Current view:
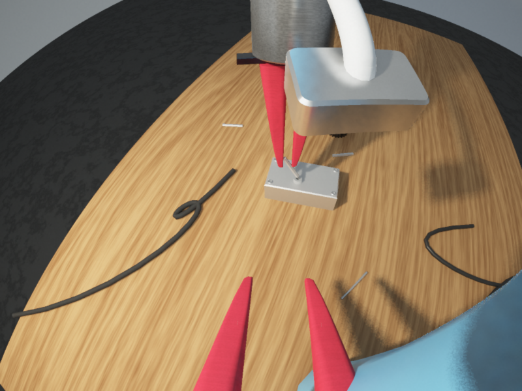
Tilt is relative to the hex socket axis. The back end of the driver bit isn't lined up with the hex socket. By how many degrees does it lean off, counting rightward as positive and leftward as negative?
-32°
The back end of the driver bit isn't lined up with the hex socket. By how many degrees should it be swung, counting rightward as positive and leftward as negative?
+32°
